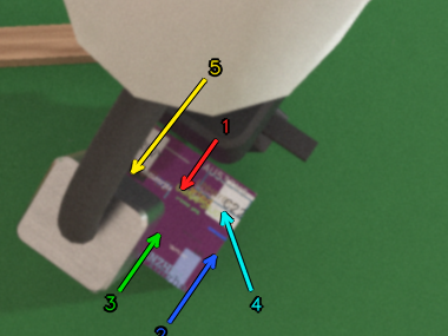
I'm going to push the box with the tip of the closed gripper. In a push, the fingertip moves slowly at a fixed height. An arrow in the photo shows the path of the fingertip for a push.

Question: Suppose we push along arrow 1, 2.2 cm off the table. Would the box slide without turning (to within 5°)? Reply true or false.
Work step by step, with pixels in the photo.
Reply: The push goes from [215, 140] to [182, 187].
In the photo, it goes mostly down.
The center of mass is at [169, 207].
The push's line passes through the center of mass.
Pushing down, through the center of mass, slides it with almost no turn.
Answer: true
